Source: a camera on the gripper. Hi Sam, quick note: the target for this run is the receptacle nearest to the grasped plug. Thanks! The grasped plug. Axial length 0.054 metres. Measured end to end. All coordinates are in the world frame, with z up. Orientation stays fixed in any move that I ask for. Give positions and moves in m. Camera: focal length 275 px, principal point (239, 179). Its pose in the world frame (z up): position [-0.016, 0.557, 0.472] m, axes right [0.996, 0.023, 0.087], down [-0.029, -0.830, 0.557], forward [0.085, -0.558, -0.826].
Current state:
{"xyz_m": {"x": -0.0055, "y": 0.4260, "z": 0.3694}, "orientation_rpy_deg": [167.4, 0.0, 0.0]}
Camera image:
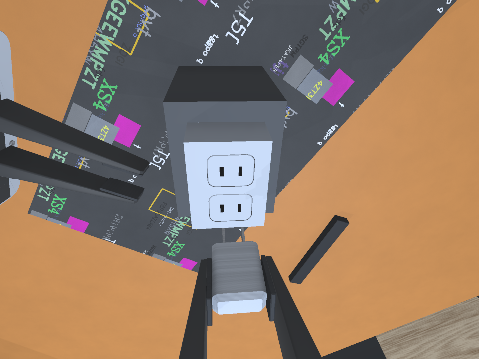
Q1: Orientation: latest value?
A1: [167.4, 0.0, 0.0]

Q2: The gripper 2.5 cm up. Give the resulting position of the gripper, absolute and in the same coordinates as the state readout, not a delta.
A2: {"x": -0.0055, "y": 0.4260, "z": 0.3944}

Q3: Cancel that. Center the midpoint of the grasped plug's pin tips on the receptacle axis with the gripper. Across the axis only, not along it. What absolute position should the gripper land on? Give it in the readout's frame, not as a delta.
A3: {"x": -0.0055, "y": 0.4260, "z": 0.3694}
